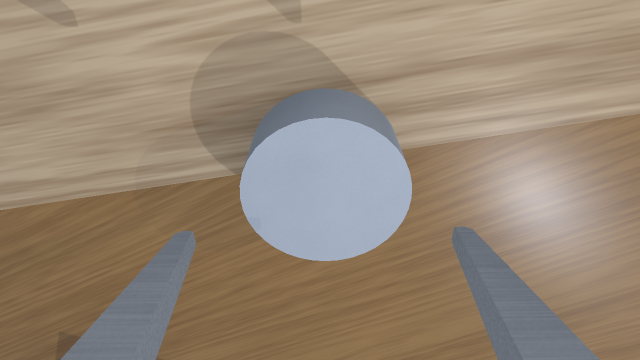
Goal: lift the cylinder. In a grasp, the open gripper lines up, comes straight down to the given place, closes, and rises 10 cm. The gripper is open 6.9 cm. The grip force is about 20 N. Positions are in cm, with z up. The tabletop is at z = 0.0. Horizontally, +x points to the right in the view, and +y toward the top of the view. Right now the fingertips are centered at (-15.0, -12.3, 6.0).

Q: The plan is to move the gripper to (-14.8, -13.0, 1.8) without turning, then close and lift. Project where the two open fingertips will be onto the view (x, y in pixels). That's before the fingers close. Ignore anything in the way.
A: (232, 178) and (420, 175)

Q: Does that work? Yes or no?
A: Yes

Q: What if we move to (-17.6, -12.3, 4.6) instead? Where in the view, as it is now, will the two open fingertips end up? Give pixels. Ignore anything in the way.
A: (117, 205) and (348, 202)

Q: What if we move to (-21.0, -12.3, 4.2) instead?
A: (13, 198) and (238, 195)

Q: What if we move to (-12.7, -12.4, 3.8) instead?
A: (284, 192) and (503, 189)
